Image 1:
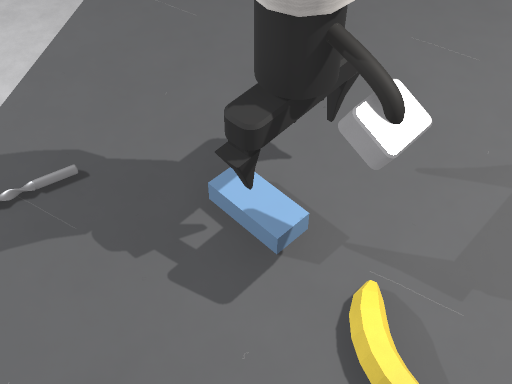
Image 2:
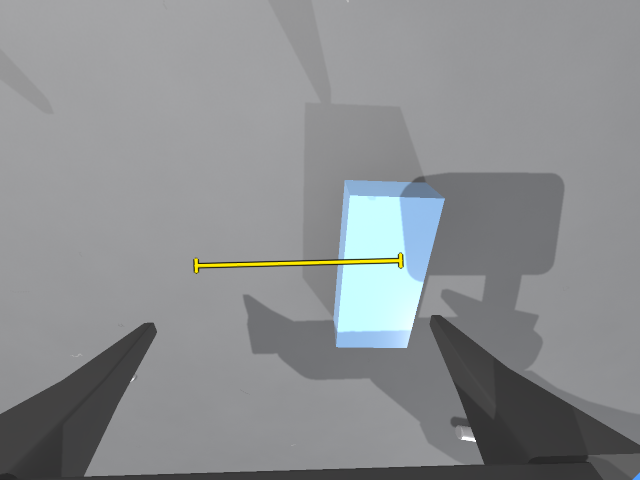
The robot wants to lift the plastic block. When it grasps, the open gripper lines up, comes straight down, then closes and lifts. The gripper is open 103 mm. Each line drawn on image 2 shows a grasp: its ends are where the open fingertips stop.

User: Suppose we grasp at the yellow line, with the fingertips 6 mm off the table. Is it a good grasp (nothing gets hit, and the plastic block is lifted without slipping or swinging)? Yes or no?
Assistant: No
